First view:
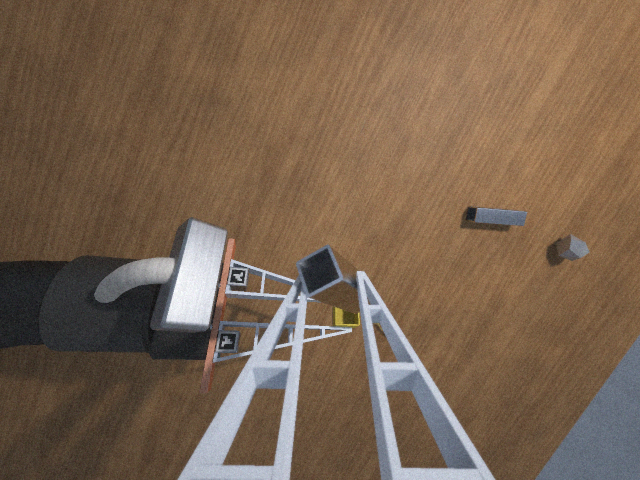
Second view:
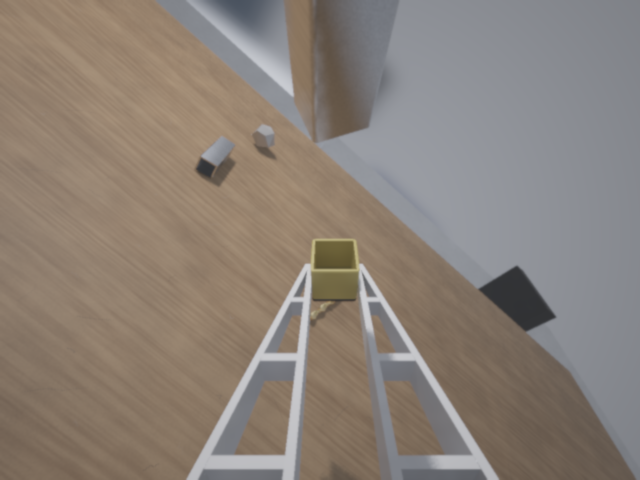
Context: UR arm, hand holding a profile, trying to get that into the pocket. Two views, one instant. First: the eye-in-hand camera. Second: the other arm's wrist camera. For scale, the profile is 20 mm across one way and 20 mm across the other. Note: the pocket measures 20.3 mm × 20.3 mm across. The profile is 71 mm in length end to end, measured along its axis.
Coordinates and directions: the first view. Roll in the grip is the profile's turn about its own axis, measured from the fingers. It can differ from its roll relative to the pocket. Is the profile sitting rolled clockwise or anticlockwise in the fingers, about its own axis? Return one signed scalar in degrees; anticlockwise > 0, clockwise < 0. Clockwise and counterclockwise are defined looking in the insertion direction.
22.7
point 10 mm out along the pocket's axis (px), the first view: (348, 310)
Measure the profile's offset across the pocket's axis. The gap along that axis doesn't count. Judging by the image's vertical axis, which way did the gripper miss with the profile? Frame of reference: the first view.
Up
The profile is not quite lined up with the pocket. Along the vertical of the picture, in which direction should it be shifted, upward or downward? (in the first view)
Downward
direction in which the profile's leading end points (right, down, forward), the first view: [0.40, 0.36, 0.84]
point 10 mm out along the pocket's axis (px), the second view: (335, 239)
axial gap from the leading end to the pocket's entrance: 65.7 mm
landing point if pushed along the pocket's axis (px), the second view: (330, 254)
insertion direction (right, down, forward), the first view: [-0.08, 0.42, 0.91]
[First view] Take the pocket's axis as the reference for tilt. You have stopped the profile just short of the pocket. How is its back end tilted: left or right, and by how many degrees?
Left, 27.9°
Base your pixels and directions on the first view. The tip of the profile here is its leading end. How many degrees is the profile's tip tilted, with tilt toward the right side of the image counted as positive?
27.9°
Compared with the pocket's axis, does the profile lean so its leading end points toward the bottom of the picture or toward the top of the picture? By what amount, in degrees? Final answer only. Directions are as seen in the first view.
up, 1.3°
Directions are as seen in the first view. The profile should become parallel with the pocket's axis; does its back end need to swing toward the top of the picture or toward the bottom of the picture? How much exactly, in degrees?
up, 1.3°
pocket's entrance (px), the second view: (334, 254)
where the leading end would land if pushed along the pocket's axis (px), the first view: (347, 310)
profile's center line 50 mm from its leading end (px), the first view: (334, 280)
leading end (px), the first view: (361, 295)
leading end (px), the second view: (331, 113)
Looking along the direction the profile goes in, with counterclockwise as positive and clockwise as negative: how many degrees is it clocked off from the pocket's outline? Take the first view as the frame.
22.4°
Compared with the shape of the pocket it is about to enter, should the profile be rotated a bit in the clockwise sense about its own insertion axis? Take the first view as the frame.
Yes
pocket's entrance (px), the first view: (347, 312)
